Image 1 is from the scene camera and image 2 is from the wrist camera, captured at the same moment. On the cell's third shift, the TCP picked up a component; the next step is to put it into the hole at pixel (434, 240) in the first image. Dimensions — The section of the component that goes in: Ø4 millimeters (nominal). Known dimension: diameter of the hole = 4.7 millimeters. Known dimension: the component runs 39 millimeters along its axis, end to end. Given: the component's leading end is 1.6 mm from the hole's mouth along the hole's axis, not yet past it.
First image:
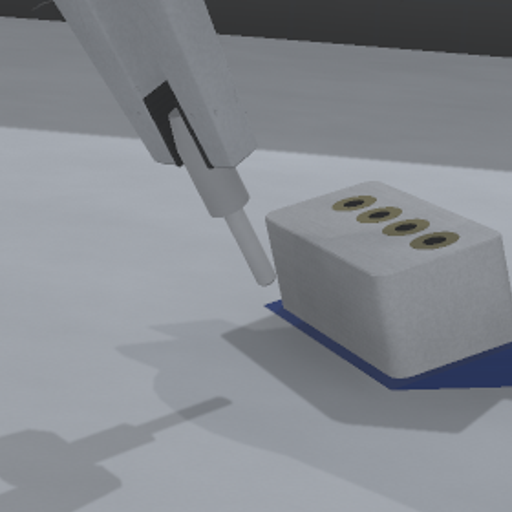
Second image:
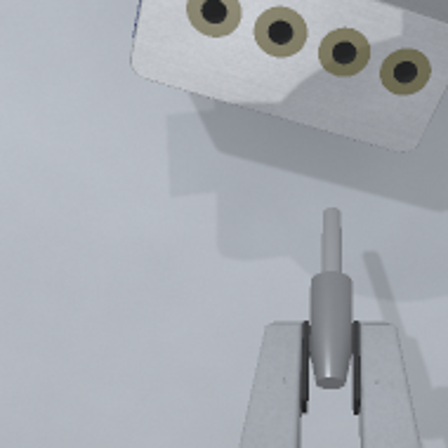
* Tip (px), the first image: (268, 281)
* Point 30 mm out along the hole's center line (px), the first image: (407, 95)
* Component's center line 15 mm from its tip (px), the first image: (236, 218)
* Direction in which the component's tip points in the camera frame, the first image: [0.43, 0.84, 0.33]
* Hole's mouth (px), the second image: (405, 72)
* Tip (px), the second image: (332, 211)
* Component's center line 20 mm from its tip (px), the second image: (331, 290)
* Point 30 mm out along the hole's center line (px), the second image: (427, 156)
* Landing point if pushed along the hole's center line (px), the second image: (331, 206)
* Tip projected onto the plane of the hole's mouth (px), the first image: (269, 289)
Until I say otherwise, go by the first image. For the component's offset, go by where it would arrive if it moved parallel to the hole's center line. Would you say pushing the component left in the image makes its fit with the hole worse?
Yes
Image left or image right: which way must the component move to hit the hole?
Image right
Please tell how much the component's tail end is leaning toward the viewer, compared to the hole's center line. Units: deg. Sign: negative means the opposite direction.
9
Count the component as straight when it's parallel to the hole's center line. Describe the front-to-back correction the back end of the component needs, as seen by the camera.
Leaning away from the camera
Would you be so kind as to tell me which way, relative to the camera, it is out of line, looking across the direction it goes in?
Toward the camera
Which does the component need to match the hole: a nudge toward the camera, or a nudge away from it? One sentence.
It needs a nudge away from the camera.
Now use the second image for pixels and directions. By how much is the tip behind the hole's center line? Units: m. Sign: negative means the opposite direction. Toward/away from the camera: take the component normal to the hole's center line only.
0.0294
